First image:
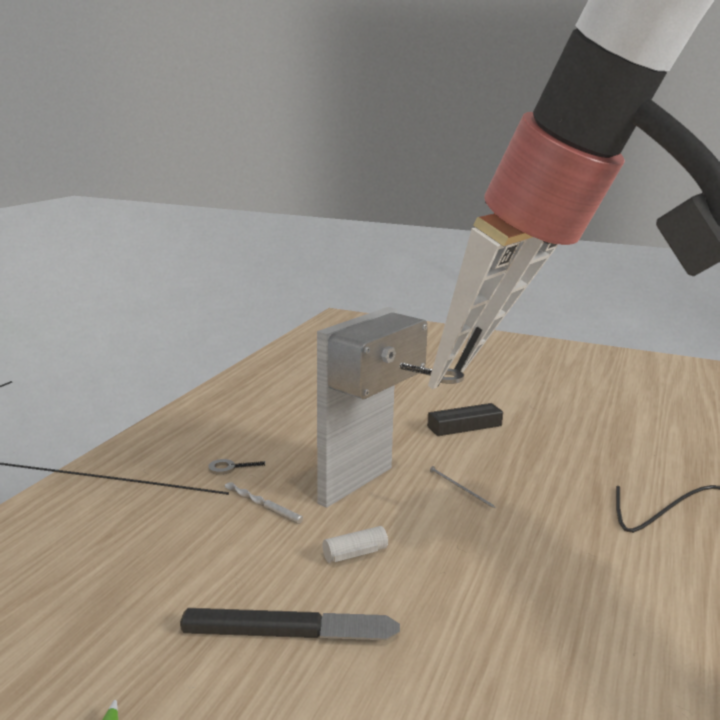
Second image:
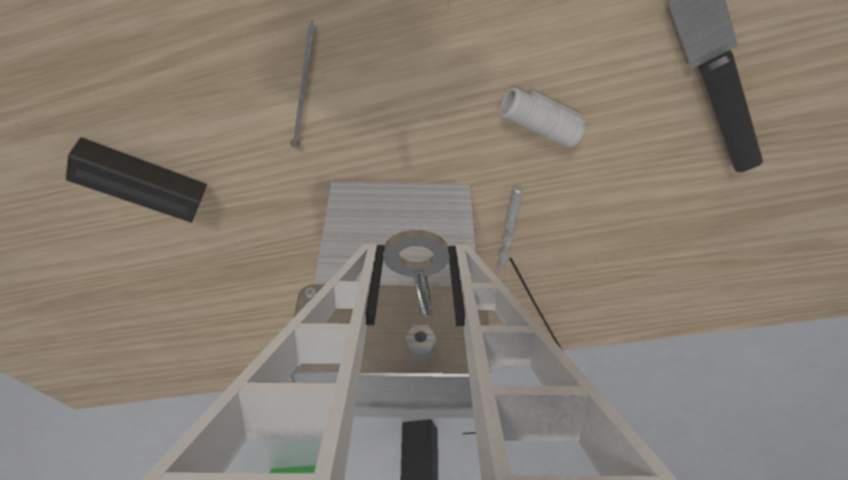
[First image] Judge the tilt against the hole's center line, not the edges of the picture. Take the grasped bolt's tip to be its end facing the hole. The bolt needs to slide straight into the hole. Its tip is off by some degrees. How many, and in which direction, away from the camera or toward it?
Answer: 6 degrees, toward the camera.

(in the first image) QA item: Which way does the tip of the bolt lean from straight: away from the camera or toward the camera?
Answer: The tip leans 6° toward the camera.

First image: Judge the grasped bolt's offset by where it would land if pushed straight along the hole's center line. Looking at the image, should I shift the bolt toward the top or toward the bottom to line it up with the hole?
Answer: Shift it toward the top of the image.

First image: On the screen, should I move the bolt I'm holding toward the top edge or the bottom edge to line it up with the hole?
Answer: top

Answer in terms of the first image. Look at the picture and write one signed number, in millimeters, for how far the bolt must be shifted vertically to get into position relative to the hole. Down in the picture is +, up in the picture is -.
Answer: -5 mm

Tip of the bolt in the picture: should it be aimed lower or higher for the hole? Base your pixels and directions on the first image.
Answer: higher
